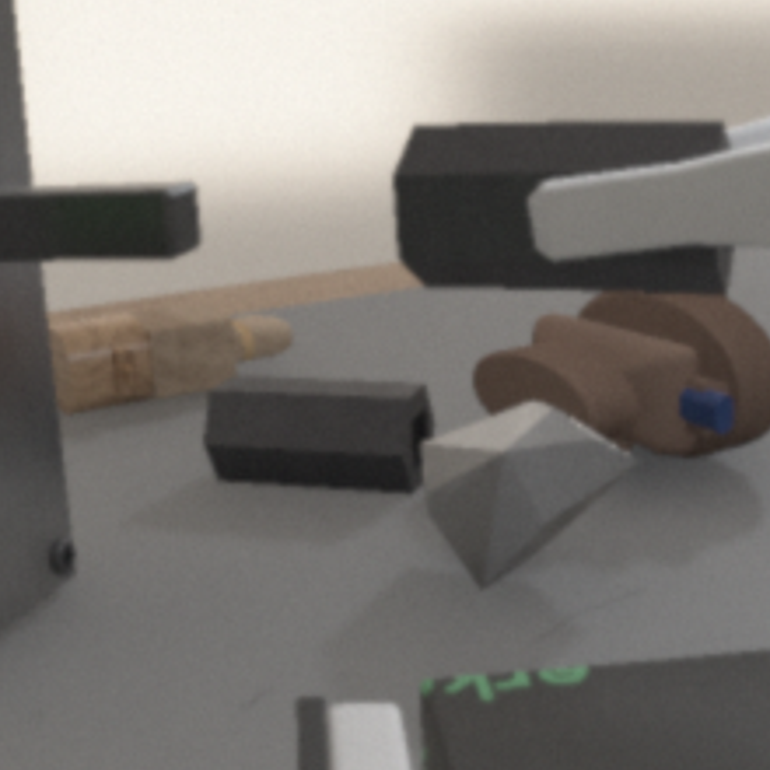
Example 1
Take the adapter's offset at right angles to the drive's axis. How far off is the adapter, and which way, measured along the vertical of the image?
1.4 mm toward the top
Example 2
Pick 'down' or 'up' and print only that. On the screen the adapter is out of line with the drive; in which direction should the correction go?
down
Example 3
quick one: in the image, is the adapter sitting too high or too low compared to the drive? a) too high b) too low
a
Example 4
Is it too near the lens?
No
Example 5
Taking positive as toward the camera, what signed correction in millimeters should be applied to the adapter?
+8.4 mm
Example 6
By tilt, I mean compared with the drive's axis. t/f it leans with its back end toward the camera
true
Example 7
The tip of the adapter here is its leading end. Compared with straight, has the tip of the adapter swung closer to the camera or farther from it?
farther
